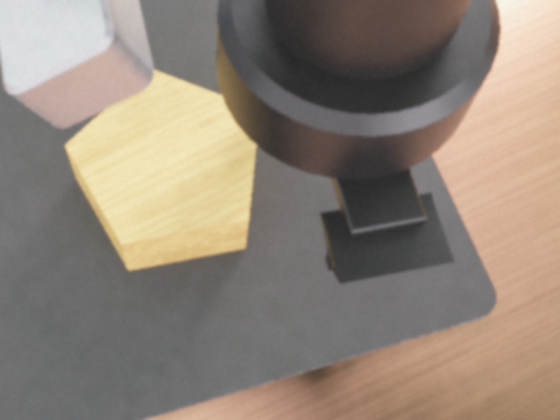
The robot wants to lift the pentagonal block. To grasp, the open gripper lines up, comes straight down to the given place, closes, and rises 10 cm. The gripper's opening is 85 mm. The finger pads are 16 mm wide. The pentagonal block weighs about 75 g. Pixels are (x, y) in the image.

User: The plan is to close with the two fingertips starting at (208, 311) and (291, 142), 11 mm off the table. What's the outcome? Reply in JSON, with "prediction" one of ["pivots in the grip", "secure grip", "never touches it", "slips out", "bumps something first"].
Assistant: {"prediction": "slips out"}
